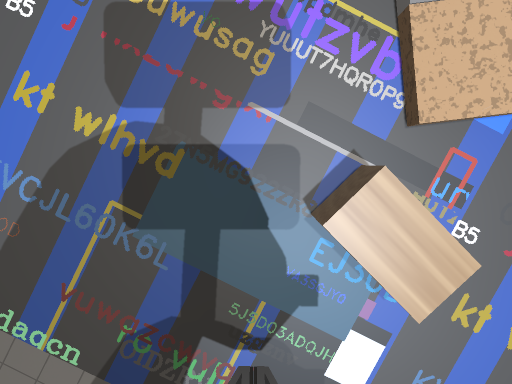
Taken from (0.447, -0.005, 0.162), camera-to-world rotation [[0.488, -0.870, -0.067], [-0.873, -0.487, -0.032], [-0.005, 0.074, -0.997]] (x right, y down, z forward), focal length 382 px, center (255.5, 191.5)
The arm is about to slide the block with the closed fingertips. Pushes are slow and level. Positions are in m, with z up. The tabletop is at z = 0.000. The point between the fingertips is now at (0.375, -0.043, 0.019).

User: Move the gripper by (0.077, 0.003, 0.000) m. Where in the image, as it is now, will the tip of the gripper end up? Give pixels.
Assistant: (346, 199)

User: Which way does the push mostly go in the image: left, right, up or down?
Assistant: up

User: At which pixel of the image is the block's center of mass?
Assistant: (387, 237)

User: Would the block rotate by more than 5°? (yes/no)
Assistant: yes
